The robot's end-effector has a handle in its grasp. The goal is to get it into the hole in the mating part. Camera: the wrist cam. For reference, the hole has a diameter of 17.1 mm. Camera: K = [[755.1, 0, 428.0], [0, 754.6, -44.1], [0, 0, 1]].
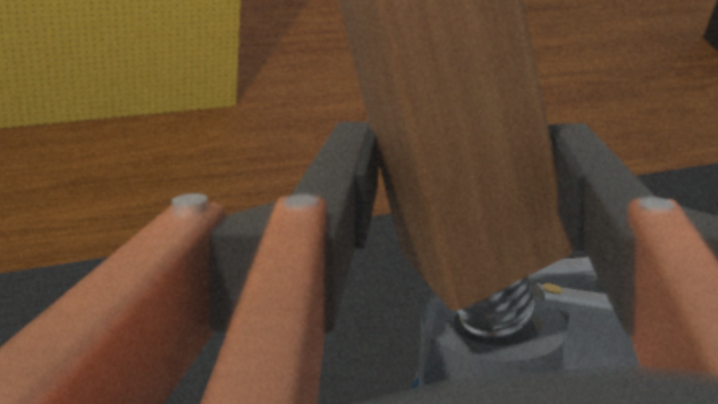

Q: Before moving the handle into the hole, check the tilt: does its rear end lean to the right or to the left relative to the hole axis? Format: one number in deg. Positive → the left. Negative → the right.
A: 14
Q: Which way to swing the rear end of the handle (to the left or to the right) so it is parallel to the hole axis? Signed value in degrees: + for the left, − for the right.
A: -14
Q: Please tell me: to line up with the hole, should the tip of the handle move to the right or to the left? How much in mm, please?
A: left, 1 mm
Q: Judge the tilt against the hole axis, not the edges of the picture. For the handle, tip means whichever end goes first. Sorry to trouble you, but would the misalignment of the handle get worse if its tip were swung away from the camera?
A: Yes
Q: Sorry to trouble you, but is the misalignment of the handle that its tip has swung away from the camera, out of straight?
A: Yes
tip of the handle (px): [497, 312]
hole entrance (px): [494, 319]
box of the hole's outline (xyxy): [452, 300, 535, 342]
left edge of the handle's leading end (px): [462, 316]
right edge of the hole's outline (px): [536, 324]
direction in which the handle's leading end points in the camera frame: [0.22, 0.96, 0.17]
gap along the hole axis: 2 mm
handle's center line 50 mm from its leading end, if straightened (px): [509, 67]
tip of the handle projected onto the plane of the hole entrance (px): [496, 324]
